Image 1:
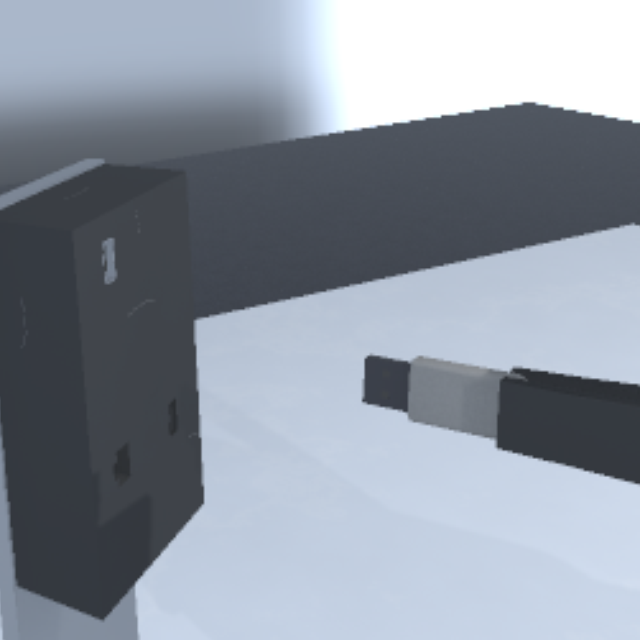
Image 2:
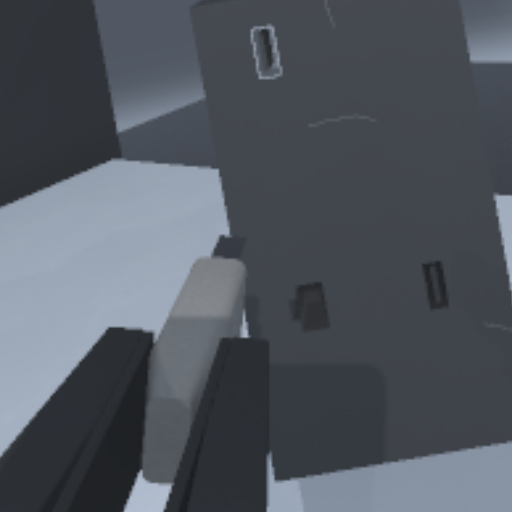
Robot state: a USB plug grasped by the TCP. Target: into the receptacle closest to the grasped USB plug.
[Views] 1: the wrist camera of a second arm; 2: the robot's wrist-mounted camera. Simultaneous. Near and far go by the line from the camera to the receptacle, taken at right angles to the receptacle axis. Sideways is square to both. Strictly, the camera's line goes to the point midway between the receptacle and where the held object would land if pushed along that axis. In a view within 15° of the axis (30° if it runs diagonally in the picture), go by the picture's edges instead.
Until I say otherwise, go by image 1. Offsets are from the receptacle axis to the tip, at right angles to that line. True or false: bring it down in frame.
False
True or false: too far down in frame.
True
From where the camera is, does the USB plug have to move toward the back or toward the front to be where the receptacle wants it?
front
